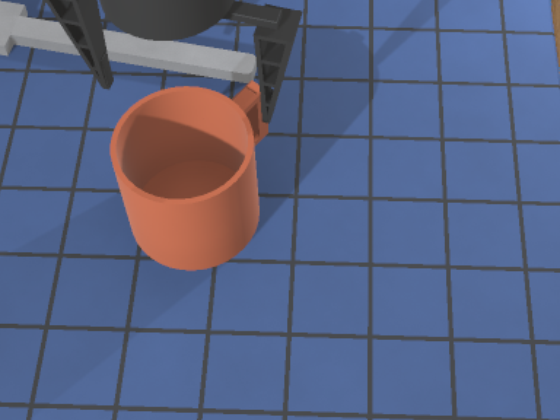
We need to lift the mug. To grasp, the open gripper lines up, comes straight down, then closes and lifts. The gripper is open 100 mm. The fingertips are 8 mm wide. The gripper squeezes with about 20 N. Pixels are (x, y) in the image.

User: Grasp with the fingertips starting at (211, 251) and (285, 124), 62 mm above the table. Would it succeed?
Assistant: No.
